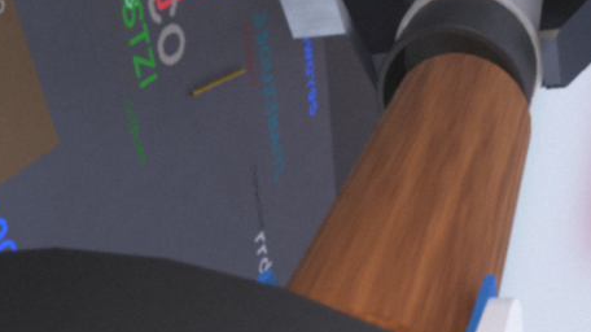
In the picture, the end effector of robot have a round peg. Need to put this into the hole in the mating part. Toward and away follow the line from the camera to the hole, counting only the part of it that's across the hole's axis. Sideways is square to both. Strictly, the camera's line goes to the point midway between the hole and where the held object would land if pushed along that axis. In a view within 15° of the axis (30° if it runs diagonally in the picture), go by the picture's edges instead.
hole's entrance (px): (451, 103)
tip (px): (461, 123)
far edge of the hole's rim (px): (428, 161)
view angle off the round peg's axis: 26 degrees
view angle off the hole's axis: 25 degrees
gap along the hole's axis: 5 mm
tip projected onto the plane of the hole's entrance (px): (465, 114)
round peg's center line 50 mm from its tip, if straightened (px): (416, 241)
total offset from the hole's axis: 4 mm
